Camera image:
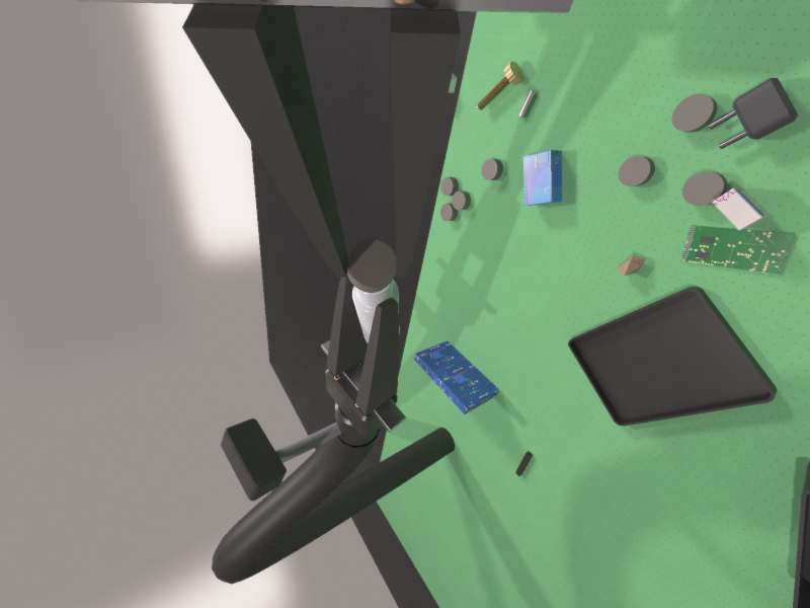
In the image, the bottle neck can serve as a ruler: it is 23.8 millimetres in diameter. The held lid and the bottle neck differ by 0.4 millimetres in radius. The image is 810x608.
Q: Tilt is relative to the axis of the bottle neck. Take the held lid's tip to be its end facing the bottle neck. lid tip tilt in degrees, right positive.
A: -10
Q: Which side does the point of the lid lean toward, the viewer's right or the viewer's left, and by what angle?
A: The viewer's left, 10°
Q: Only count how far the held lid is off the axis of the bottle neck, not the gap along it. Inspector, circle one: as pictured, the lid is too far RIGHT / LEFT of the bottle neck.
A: Left
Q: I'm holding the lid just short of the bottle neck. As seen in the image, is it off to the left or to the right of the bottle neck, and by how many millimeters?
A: To the left, 0.9 mm
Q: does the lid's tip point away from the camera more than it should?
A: yes
